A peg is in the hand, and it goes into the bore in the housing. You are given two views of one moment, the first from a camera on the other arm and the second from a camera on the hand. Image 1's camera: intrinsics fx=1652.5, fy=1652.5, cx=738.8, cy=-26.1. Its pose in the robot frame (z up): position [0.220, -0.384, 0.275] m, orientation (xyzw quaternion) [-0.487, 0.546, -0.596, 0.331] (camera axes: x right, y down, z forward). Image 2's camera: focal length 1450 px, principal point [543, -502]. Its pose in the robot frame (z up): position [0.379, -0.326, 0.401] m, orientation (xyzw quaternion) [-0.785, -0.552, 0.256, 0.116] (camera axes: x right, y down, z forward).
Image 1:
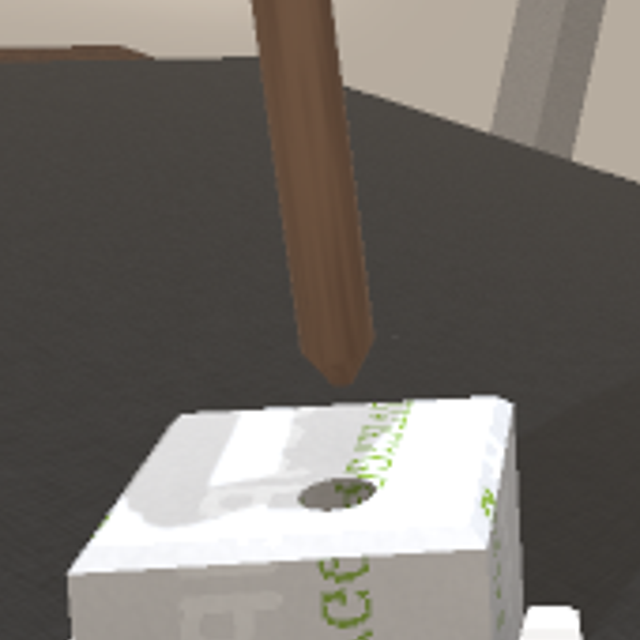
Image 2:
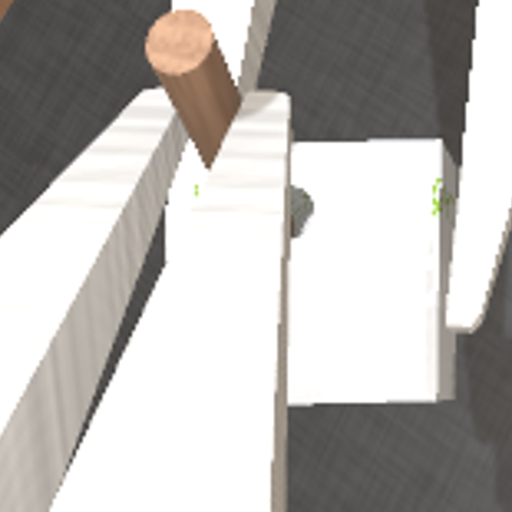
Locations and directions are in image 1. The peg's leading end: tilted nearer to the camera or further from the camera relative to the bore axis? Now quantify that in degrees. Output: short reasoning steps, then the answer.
If it were straight, the peg would be seen about 70° from end-on
It's seen about 59° from end-on
Its rear end leans 70 - 59 = 11° nearer to the camera, so its leading end points further from the camera
Answer: 11° further

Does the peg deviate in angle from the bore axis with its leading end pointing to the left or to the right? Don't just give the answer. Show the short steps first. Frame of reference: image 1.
Leading end at [342, 380]
30 mm back along its center line: [295, 30]
If it were straight, that would be at [318, 11]
The difference has a component of 23.7 px to the left
At about 13.54 px/mm, that's 23.7 / 13.54 = 1.8 mm
Its rear end leans asin(1.8 / 30) = 3° that way, so its leading end points to the right
Answer: right

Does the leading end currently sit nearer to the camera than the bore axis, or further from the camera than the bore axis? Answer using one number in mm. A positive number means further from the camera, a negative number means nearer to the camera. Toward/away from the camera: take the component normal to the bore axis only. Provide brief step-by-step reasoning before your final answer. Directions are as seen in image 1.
Leading end at [342, 380], bore at [337, 493]
Gap along the axis ≈ 7.9 mm
Pushed straight in, it lands at [348, 474]
Its miss has a component of 17.8 px further from the camera
Scale that way ≈ 5.16 px/mm
Offset = 17.8 / 5.16 = 3.4 mm
Answer: 3.4

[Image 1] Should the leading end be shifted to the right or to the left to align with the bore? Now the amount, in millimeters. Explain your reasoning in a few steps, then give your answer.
Leading end at [342, 380], bore at [337, 493]
Gap along the axis ≈ 7.9 mm
Pushed straight in, it lands at [348, 474]
Its miss has a component of 12.4 px to the right
Scale that way ≈ 12.96 px/mm
Offset = 12.4 / 12.96 = 1.0 mm
Answer: 1.0 mm left
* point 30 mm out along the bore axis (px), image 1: [312, 121]
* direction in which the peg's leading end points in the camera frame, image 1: [0.04, 0.95, 0.31]
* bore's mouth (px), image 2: [289, 212]
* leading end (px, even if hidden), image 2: [273, 239]
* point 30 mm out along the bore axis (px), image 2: [240, 183]
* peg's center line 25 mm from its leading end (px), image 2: [239, 168]
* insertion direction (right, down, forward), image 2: [0.02, 0.52, 0.85]
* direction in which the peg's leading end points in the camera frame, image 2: [0.00, 0.67, 0.74]
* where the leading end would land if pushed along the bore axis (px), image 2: [285, 245]

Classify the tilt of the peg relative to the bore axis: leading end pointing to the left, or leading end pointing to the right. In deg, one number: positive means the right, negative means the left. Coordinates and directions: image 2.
-1
